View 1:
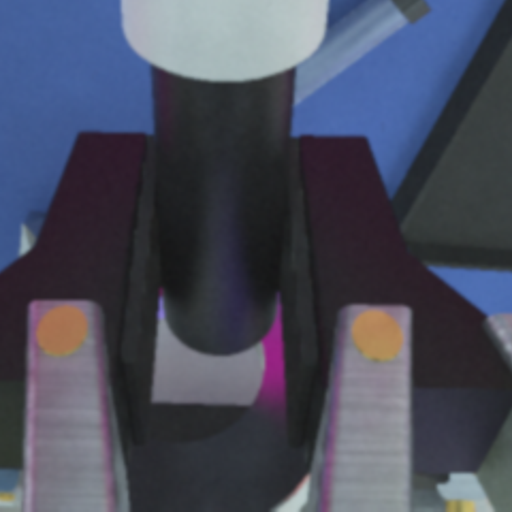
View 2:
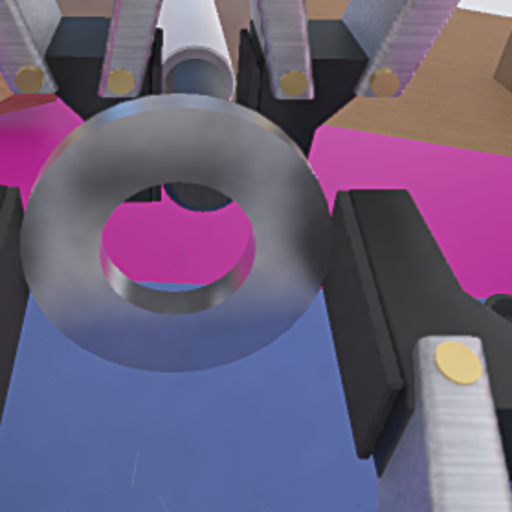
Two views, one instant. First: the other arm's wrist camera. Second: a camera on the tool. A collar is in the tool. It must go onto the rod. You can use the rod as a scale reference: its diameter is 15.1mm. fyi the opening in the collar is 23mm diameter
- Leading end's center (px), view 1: [184, 359]
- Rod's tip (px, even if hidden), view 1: [219, 311]
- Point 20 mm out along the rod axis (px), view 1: [218, 397]
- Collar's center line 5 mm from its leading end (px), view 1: [186, 380]
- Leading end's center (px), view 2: [176, 230]
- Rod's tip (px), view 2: [204, 181]
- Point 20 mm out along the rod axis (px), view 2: [211, 252]
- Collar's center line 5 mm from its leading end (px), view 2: [177, 250]
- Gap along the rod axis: 12.8 mm
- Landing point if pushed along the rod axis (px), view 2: [175, 187]
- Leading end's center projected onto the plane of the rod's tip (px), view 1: [183, 303]
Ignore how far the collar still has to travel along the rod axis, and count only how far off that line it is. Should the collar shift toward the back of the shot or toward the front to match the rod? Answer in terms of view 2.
Toward the front
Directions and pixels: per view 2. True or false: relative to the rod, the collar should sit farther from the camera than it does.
False
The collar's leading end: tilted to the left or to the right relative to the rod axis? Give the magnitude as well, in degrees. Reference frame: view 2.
Left, 2 degrees
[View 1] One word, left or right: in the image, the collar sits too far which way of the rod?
left
